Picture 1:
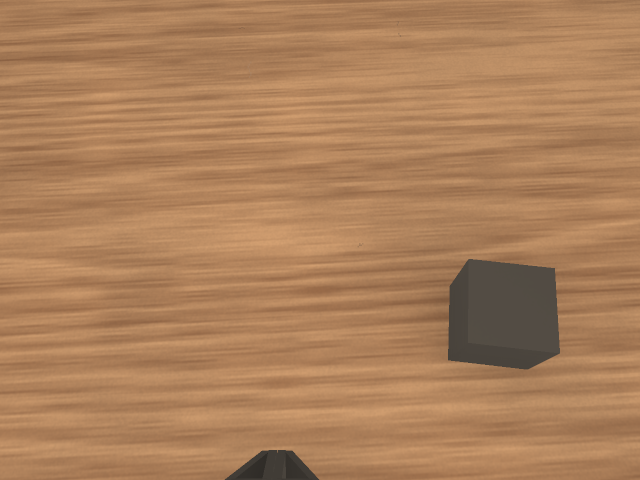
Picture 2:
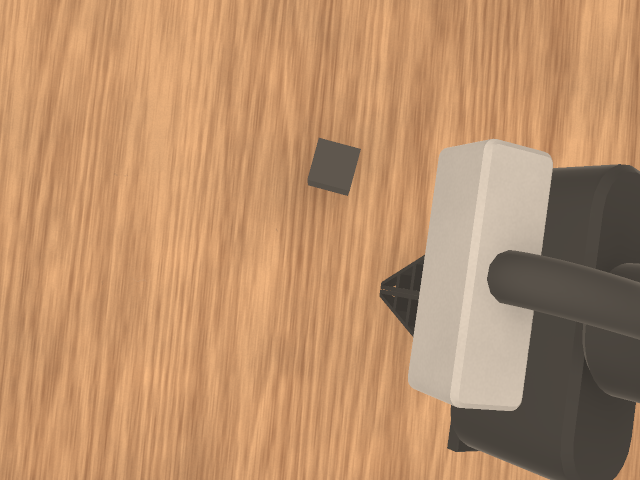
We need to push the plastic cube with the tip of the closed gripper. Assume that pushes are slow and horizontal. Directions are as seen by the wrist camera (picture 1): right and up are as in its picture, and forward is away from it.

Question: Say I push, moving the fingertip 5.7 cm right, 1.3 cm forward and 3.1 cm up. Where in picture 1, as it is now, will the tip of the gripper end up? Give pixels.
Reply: [494, 326]

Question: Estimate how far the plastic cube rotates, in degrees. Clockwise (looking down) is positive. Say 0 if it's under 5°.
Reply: -16
